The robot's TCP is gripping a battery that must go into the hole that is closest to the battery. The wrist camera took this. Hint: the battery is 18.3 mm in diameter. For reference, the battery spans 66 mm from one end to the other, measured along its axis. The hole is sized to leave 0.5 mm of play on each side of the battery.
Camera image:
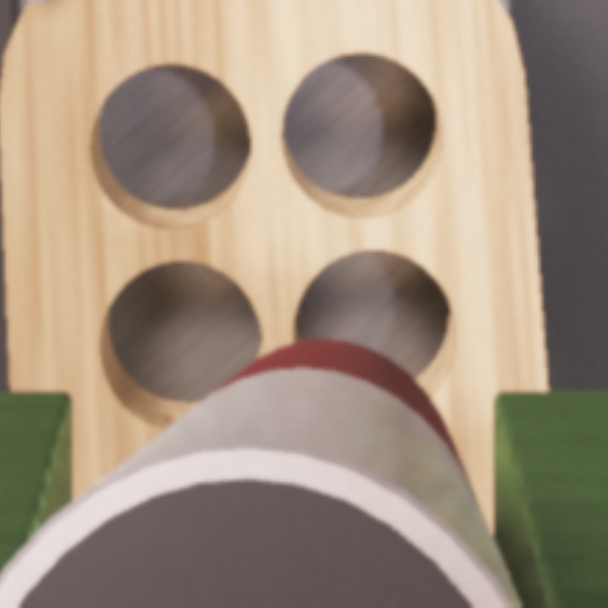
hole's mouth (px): [361, 135]
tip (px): [325, 491]
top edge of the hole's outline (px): [361, 52]
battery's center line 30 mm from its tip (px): [304, 579]
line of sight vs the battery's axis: 7 degrees
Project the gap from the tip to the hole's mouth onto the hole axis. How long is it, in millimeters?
Can't tell exactly when looking along the axis: probably 66 to 85 mm. A side view would settle it.
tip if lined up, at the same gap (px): [406, 438]
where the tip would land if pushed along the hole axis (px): [316, 164]
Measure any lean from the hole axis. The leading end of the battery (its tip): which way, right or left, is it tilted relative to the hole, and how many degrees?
Right, 3°
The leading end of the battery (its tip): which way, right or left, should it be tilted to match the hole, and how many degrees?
Left, 3°
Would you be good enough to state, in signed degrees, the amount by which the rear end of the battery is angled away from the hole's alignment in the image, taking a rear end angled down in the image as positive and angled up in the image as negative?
-18°
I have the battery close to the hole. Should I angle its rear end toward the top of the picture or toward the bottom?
Bottom
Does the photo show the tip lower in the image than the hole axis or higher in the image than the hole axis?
lower
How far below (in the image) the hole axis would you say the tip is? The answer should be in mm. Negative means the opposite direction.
3
